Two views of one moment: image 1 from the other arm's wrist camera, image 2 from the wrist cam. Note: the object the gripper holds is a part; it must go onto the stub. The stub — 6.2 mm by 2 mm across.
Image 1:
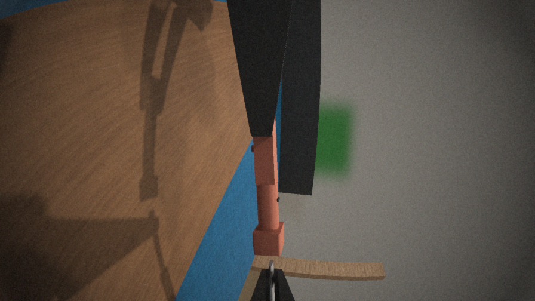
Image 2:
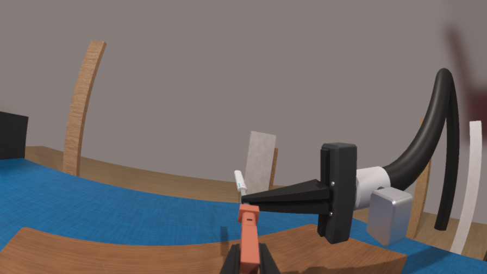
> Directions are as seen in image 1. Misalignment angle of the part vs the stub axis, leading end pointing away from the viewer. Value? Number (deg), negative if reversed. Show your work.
If it were straight, the part would be seen about 56° from end-on
It's seen about 63° from end-on
Its rear end leans 63 - 56 = 7° away from the viewer, so its leading end points toward the viewer
Final answer: -7
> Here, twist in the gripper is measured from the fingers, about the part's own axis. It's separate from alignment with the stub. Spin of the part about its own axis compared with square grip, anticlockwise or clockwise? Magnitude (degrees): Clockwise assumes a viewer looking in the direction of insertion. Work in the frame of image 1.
10 degrees clockwise
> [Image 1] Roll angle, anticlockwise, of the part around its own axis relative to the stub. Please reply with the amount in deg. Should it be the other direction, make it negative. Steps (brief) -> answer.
Across its leading end, its midline runs from [257, 247] to [282, 248]
Matched to the stub, that would run from [257, 247] to [282, 248]
So it's rolled about 0°
Final answer: 0
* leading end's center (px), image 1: [269, 248]
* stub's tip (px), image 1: [271, 262]
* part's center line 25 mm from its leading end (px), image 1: [267, 204]
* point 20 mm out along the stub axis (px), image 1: [269, 232]
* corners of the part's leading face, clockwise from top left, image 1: [261, 240], [284, 241], [280, 256], [253, 255]
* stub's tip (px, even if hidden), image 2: [247, 207]
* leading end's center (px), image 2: [248, 211]
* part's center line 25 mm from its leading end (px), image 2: [248, 223]
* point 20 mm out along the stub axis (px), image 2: [249, 215]
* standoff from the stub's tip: 10.2 mm
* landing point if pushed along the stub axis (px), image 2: [247, 207]
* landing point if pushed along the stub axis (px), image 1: [270, 262]
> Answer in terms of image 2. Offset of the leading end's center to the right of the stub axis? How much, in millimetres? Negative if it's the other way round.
-0.1
